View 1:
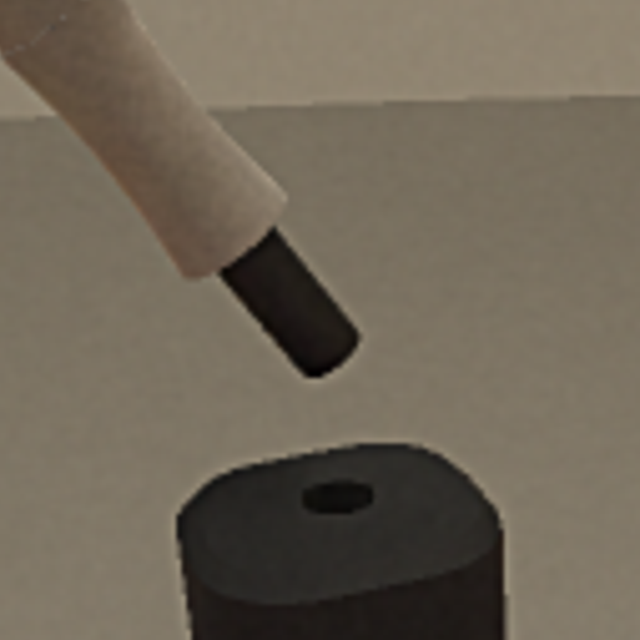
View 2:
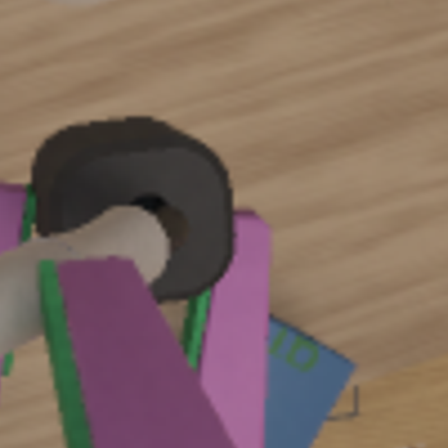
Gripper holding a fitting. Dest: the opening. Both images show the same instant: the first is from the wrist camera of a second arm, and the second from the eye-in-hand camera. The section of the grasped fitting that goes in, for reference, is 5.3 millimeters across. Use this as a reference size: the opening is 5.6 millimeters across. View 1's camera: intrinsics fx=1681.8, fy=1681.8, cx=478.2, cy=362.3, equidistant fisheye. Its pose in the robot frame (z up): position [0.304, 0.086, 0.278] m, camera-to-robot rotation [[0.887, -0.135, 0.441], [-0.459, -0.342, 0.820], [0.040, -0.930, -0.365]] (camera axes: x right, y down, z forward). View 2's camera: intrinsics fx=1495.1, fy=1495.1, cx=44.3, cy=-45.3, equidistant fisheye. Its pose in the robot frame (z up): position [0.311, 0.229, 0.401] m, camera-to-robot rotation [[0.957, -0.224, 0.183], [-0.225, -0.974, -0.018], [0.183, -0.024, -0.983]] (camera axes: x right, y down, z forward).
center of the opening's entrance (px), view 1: (337, 496)
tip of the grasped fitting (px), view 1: (331, 354)
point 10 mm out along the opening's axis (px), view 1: (327, 375)
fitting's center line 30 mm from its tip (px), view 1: (72, 37)
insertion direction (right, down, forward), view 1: [0.04, 0.92, 0.39]
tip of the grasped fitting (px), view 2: (169, 228)
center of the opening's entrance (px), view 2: (149, 216)
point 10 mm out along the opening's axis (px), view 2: (163, 229)
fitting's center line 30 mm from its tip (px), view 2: (56, 279)
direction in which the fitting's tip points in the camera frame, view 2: [0.45, -0.01, 0.90]
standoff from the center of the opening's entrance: 11 mm
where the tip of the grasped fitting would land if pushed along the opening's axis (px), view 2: (152, 212)
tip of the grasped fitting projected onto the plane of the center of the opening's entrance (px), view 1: (343, 493)

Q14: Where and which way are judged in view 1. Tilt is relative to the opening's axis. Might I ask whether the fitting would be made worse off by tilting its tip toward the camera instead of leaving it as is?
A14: No

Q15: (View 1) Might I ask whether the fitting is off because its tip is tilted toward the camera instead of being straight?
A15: No

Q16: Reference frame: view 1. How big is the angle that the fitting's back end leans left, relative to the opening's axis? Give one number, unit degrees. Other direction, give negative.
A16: 32

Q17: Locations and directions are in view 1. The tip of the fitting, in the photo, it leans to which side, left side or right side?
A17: right

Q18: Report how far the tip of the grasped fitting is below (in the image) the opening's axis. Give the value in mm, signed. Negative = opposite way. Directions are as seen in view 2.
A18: 0
